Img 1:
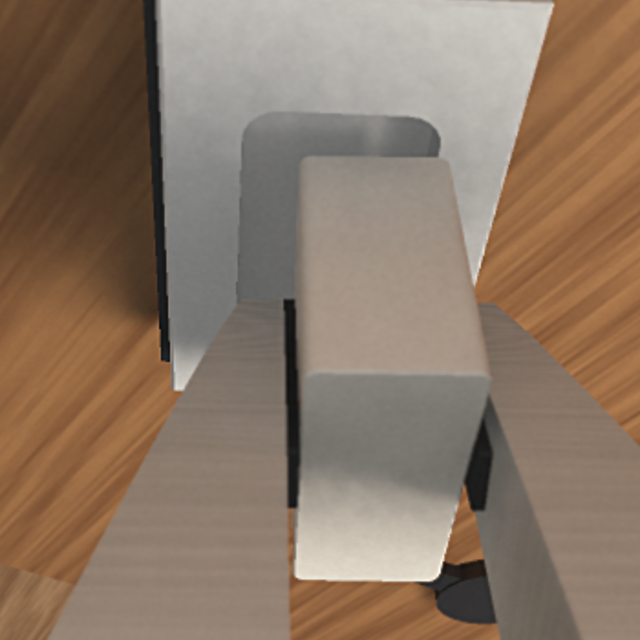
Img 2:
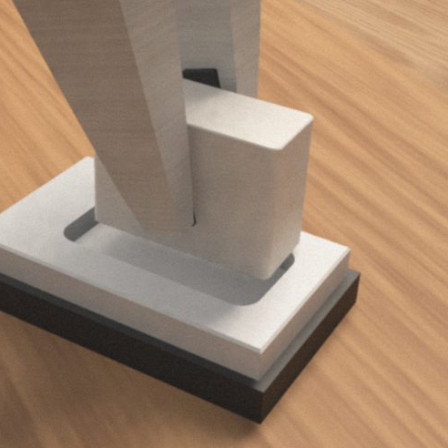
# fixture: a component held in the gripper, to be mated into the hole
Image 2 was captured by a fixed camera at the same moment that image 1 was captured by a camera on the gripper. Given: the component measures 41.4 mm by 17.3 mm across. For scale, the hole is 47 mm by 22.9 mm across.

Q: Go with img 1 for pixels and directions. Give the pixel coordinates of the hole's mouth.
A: [327, 256]
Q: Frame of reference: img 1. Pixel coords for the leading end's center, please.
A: [362, 276]
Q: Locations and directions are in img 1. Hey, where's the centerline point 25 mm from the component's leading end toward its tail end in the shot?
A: [376, 450]
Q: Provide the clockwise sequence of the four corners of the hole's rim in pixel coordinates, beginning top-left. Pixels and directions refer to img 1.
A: [242, 109], [446, 118], [392, 369], [234, 364]
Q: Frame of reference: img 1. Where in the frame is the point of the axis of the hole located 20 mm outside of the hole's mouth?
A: [333, 387]
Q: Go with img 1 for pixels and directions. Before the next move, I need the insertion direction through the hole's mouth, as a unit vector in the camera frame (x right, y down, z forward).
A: [0.01, -0.66, 0.75]
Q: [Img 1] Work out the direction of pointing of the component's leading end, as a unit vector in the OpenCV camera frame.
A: [0.01, -0.66, 0.75]
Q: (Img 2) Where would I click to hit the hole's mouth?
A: [178, 244]
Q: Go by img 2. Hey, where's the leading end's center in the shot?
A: [196, 230]
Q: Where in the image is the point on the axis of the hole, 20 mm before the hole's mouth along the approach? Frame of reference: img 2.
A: [181, 162]
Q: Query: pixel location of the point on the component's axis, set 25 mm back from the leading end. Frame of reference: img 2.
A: [201, 126]
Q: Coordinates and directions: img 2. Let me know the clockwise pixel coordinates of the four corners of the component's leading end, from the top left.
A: [92, 221], [135, 185], [302, 240], [266, 282]
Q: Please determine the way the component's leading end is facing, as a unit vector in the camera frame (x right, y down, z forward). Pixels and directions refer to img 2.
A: [-0.07, 0.85, 0.53]
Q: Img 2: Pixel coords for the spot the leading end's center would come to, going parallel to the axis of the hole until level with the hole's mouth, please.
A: [196, 237]
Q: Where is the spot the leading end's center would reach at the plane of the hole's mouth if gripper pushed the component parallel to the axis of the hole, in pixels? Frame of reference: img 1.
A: [361, 266]
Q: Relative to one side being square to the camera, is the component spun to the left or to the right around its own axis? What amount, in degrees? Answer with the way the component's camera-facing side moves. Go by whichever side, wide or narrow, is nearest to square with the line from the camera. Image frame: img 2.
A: Left, 28°
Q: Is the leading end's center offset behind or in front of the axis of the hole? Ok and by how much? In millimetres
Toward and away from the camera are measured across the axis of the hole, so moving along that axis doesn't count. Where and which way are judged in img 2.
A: Behind, 3 mm
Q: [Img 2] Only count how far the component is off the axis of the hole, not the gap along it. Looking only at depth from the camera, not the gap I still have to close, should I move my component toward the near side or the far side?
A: Toward the near side.
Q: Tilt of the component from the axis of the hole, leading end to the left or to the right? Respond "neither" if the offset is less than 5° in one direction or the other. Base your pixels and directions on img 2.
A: neither
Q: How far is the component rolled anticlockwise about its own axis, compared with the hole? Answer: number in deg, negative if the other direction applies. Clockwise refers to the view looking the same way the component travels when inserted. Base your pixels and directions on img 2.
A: 2
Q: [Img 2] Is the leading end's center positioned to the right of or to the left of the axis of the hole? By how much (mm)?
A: Right, 4 mm
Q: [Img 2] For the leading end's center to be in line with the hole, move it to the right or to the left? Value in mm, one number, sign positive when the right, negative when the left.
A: -4
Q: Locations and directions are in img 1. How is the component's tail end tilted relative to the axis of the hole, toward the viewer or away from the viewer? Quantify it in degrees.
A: 0°
